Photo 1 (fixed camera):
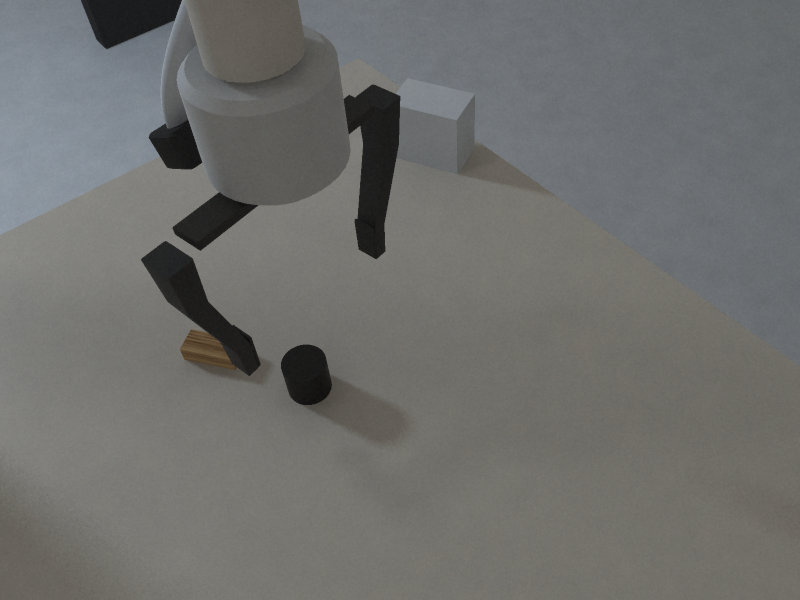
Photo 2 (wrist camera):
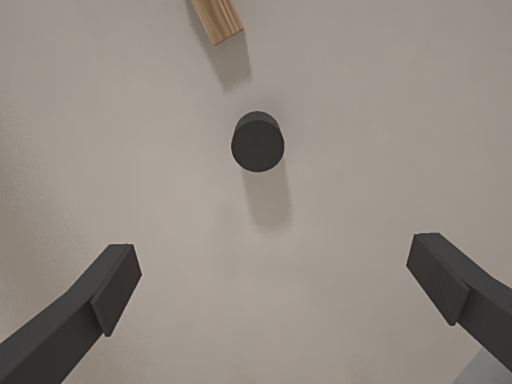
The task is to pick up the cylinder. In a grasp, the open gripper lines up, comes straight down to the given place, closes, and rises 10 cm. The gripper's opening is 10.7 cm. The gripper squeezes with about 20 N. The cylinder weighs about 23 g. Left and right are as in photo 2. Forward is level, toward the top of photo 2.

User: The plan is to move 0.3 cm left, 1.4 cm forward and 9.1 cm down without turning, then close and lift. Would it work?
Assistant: Yes.

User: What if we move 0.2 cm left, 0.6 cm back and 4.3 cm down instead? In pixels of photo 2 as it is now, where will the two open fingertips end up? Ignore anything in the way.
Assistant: [166, 216] and [361, 209]

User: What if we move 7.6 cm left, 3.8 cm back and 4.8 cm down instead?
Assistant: [56, 258] and [230, 251]

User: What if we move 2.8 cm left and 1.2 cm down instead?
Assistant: [84, 240] and [329, 232]

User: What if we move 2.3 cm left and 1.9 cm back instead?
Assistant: [93, 294] and [344, 285]

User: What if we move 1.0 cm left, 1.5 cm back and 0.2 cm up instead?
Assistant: [120, 290] and [378, 281]
